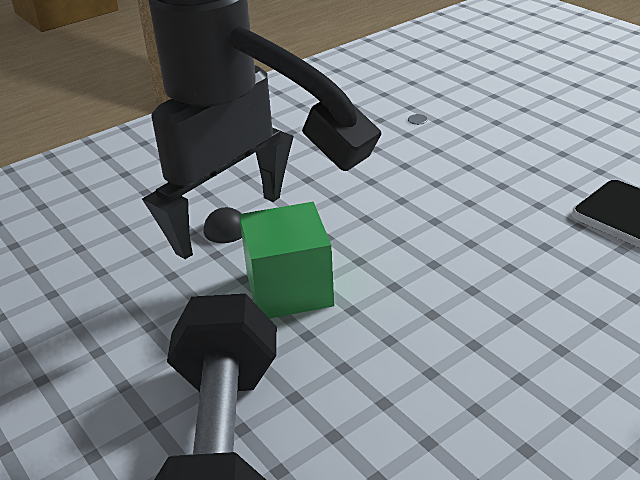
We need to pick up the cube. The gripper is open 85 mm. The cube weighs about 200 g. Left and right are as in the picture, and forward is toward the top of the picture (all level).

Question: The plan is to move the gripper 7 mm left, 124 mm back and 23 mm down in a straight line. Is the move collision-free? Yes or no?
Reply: No
